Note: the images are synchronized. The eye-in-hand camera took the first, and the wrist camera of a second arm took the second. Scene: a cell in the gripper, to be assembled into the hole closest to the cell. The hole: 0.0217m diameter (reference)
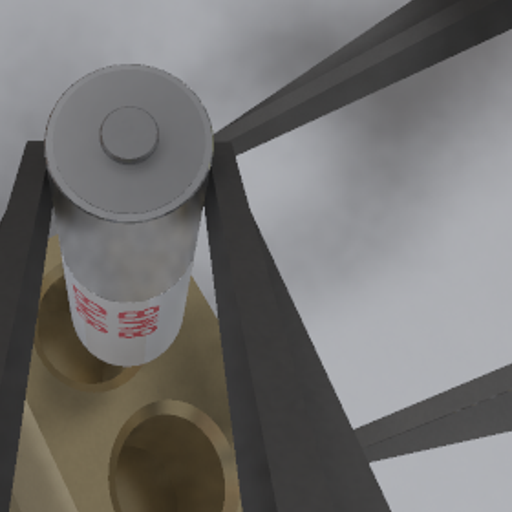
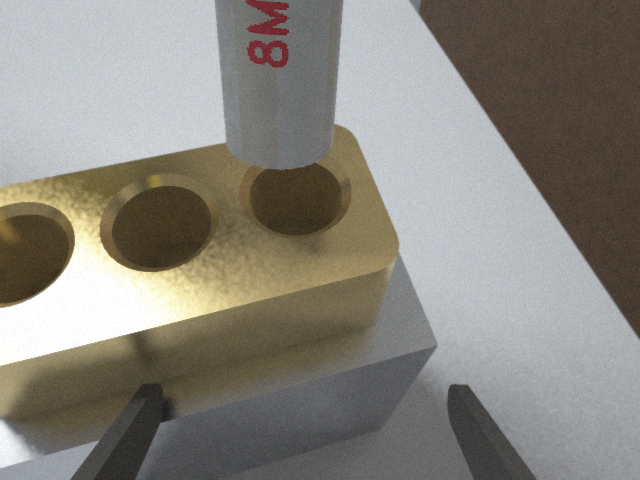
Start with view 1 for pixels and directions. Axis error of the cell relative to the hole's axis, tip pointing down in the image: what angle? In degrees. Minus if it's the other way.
-4

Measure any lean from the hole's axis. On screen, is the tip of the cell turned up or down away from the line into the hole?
up

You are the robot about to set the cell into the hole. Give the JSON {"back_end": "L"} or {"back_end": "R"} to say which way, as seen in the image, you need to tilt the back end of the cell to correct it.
{"back_end": "R"}

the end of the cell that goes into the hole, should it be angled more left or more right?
left

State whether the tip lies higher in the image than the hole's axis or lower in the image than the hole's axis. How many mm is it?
2 mm lower

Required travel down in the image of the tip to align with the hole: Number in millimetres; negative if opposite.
-2
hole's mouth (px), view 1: (92, 320)
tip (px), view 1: (127, 303)
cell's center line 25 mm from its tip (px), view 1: (128, 258)
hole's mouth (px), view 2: (295, 190)
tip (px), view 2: (279, 141)
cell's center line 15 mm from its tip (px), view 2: (279, 67)
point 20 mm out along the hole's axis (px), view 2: (293, 129)
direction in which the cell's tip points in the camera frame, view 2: [-0.05, 0.76, 0.65]
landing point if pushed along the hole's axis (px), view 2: (283, 193)
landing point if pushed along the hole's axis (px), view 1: (100, 334)

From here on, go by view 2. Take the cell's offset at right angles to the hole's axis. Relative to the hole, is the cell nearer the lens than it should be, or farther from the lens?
Nearer
